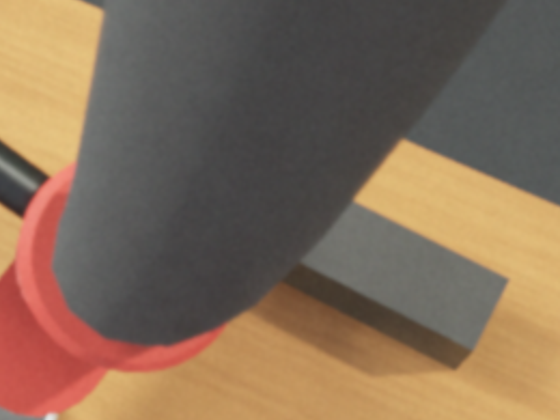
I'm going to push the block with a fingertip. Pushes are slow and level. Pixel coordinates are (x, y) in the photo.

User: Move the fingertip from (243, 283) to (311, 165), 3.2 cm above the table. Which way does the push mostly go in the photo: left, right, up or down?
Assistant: up

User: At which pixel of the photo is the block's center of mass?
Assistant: (377, 275)

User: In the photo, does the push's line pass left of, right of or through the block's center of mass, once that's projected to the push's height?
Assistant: Left of it

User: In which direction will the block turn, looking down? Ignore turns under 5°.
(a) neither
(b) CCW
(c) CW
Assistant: c
